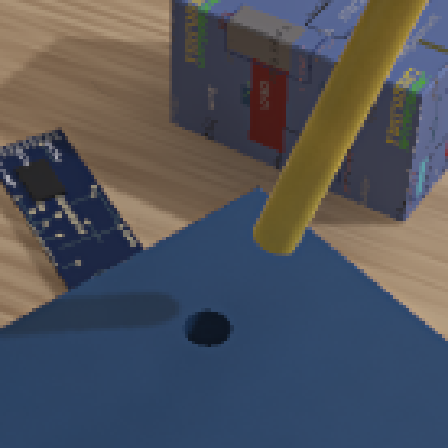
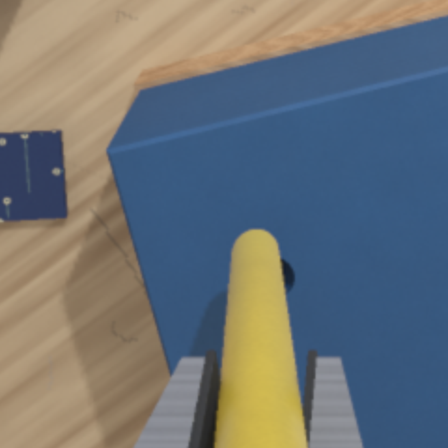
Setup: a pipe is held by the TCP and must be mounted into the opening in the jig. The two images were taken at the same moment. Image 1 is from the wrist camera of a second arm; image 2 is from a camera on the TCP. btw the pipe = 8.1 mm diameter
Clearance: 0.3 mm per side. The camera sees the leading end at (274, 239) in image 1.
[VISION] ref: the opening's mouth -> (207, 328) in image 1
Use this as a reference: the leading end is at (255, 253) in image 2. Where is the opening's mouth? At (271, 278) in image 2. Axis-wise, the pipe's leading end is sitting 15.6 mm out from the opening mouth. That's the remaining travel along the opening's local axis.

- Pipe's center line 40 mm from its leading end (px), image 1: (367, 59)
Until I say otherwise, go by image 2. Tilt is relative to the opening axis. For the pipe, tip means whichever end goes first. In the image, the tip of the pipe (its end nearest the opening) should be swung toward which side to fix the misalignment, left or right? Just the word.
right
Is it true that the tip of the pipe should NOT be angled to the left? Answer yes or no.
yes
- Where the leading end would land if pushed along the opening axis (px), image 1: (270, 300)
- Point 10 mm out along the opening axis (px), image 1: (208, 289)
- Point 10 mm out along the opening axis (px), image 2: (267, 307)
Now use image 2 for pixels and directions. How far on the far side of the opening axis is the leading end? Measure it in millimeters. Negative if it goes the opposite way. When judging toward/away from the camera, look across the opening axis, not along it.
-13.0
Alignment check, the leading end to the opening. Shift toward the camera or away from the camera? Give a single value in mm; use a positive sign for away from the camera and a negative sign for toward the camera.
13.0
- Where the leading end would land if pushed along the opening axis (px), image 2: (263, 211)
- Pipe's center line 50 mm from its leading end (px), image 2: (257, 327)
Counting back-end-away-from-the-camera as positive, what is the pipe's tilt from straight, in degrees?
-19 degrees
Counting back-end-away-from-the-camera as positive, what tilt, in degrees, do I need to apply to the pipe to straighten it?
19 degrees
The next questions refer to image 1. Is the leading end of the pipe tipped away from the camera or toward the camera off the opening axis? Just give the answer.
Toward
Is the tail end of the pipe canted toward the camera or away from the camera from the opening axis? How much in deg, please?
Away, 4 degrees
